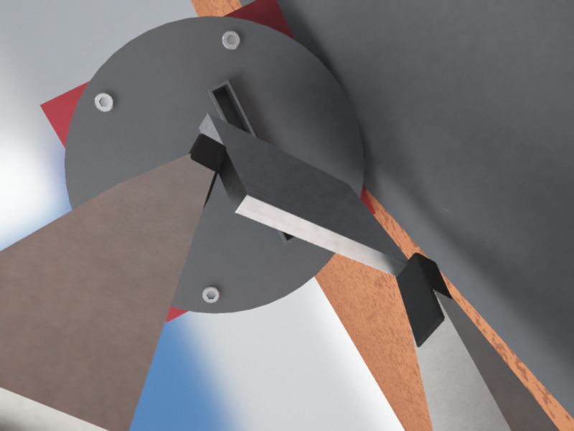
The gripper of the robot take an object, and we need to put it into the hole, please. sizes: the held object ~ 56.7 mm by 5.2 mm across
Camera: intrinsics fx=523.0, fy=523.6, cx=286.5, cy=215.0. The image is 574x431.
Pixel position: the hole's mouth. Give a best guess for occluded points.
(258, 164)
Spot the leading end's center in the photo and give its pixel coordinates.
(280, 158)
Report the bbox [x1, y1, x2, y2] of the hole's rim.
[211, 83, 301, 240]
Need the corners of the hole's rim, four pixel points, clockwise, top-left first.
(211, 91), (227, 83), (301, 233), (287, 240)
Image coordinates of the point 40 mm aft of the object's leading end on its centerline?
(326, 230)
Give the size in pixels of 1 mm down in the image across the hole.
2.9
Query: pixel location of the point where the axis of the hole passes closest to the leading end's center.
(262, 167)
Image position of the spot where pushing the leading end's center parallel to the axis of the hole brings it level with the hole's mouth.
(274, 155)
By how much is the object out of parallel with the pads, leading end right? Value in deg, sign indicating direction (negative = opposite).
-21
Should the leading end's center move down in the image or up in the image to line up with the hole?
Down
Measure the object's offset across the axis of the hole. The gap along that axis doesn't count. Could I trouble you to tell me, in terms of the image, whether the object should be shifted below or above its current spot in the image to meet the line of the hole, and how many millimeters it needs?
Below, 3 mm
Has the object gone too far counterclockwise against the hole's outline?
Yes
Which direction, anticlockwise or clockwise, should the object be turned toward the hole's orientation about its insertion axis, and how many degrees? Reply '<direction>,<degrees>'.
clockwise,35
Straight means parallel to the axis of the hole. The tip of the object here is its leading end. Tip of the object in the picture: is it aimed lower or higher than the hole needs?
higher
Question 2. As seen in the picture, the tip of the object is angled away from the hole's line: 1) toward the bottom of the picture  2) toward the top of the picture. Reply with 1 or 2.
2
